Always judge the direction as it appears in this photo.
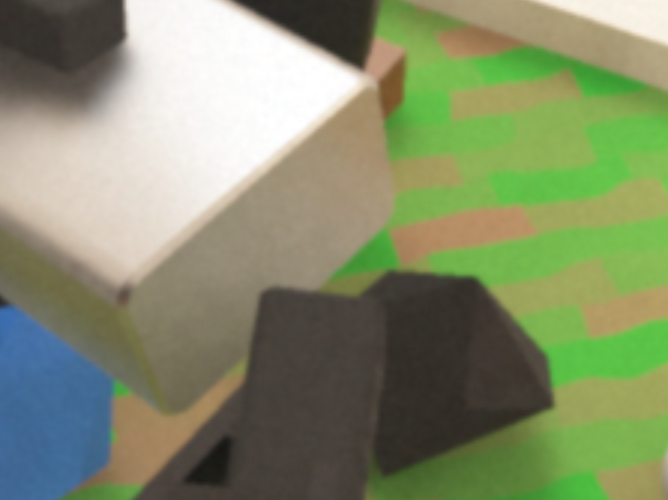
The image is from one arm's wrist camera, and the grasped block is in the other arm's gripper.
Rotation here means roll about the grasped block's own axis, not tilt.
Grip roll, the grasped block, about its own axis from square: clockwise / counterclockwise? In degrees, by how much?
counterclockwise, 15°
